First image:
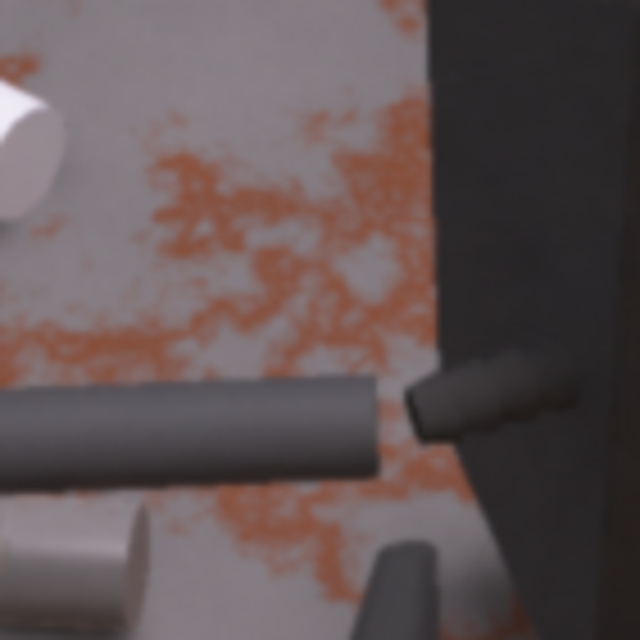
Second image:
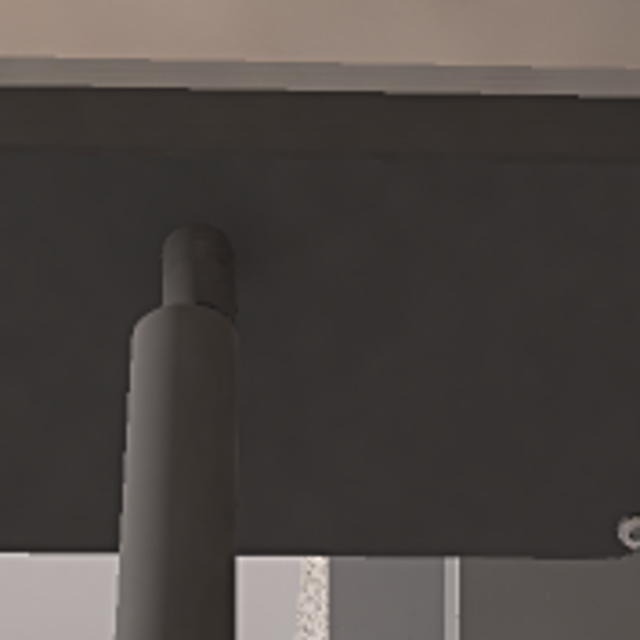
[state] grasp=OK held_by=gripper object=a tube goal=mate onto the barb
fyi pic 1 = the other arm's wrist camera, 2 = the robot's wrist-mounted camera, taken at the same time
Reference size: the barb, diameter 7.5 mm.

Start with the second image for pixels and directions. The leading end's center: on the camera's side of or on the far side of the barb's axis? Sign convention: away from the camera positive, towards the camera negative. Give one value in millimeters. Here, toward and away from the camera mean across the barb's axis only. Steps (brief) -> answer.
The second image: leading end at [185, 339], barb at [200, 329]
The first image: leading end at [378, 426], barb at [413, 417]
Let g be the gap along the axis, d the offset away from the second image's camera, and s the offset to the right in the second image
s ≈ -1.5 mm
In the second image it looks 0.9 mm out along the axis: 0.48 g + 0.87 d + 0.01 s = 0.9
In the first image it looks 3.4 mm out along the axis: 0.98 g + 0.11 d + 0.14 s = 3.4
Solving: g = 3.8 mm, d = -1.0 mm
So: -1.0
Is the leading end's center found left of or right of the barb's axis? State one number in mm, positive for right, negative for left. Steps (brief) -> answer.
Leading end at [185, 339], barb at [200, 329]
Gap along the axis ≈ 3.8 mm
Pushed straight on, it lands at [184, 320]
Its miss has a component of 15.6 px left
Scale that way ≈ 10.4 px/mm
Offset = 15.6 / 10.4 = 1.5 mm
So: -1.5
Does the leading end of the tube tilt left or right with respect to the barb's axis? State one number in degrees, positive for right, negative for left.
3
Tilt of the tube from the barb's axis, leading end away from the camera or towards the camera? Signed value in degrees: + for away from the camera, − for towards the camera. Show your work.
If it were straight, the tube would be seen about 29° from end-on
It's seen about 46° from end-on
Its back end leans 46 - 29 = 17° away from the camera, so its leading end points towards the camera
So: -17
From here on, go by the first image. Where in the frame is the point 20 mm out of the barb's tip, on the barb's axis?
[209, 479]
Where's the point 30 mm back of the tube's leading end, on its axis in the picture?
[51, 440]
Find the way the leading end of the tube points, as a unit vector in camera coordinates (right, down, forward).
[0.99, -0.04, 0.13]
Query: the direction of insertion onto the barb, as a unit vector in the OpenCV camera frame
[0.92, -0.29, 0.26]
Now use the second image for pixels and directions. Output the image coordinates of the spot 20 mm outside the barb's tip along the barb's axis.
[206, 443]
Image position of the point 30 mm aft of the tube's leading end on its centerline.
[177, 603]
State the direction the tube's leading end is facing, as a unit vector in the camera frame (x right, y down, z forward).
[0.02, -0.82, 0.58]
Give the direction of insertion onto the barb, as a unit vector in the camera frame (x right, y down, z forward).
[-0.01, -0.62, 0.78]
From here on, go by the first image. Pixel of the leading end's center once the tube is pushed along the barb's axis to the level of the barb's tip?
[416, 415]
